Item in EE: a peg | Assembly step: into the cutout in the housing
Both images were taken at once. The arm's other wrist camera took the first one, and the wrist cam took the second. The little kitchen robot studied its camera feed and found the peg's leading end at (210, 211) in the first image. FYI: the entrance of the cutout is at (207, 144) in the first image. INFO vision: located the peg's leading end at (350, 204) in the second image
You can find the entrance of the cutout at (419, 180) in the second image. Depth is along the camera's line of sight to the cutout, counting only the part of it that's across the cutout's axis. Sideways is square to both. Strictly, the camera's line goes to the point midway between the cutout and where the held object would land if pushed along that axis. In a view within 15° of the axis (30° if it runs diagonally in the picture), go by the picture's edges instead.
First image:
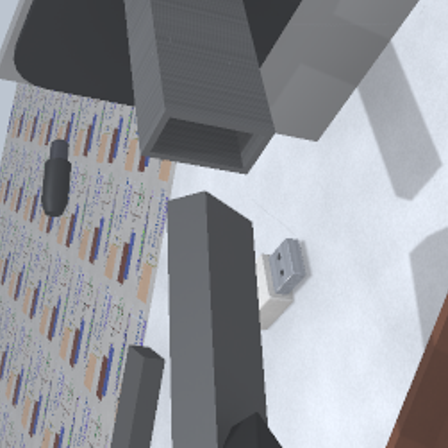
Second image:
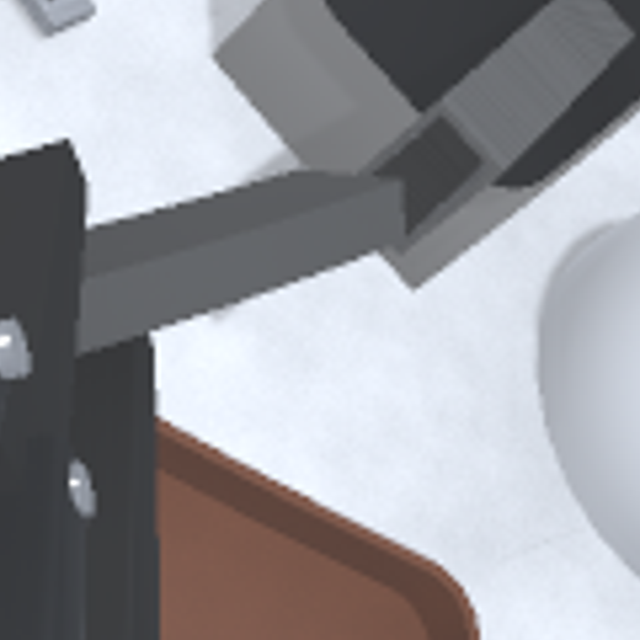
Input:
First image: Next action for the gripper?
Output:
Swing the peg's rear end 6° right and 14° toward the camera, pivoting on its tip. Twist it 36° counterclockwise, as seen from its rear end. Shift the peg 2 mm right and 4 mm toward the camera. Then guide it straight in.

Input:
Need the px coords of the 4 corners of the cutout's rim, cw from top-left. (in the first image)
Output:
(169, 117), (265, 136), (243, 168), (150, 151)

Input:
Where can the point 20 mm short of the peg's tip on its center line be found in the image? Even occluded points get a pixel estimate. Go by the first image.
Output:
(215, 311)

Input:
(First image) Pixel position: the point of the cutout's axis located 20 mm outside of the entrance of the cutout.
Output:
(221, 222)

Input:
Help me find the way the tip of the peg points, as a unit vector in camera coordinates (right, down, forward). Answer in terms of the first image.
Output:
[-0.03, -0.83, 0.56]

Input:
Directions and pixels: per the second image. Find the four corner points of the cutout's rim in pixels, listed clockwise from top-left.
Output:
(353, 189), (440, 113), (490, 169), (399, 243)

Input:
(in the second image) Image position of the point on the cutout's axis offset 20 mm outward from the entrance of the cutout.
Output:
(349, 242)

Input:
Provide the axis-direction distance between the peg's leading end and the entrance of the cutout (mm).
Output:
14

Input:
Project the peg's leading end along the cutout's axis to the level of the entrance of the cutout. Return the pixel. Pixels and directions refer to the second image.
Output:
(401, 161)

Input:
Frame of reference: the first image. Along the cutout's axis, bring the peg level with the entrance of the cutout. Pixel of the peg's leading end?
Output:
(201, 156)

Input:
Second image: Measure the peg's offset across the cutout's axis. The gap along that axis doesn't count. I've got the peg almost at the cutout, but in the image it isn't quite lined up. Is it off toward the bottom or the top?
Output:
top

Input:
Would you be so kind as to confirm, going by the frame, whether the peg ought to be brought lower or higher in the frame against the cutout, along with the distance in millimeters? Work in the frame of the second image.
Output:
Lower, 4 mm
